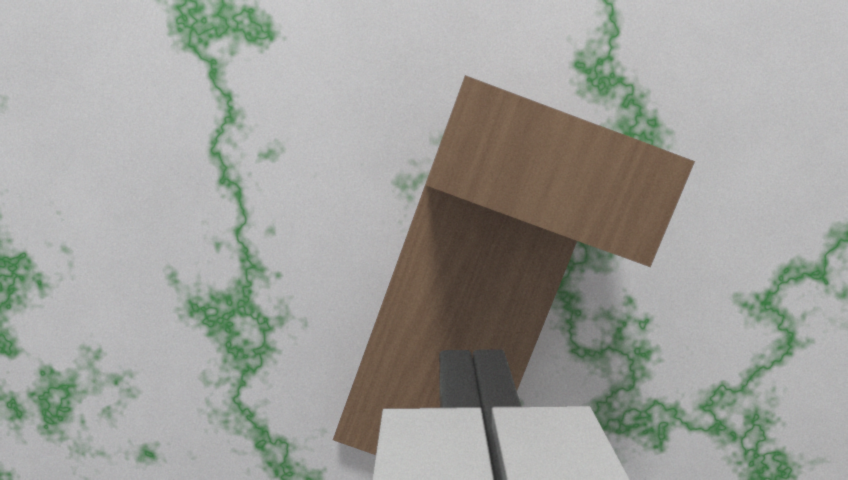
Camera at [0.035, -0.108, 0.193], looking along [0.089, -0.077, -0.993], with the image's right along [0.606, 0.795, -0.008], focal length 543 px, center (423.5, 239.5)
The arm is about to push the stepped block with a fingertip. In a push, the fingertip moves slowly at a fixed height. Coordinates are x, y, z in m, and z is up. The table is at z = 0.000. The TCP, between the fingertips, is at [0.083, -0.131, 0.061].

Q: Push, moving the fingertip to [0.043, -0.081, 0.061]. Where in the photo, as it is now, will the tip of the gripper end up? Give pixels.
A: [540, 130]

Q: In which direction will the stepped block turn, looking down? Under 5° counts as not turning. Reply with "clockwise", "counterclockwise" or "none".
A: none
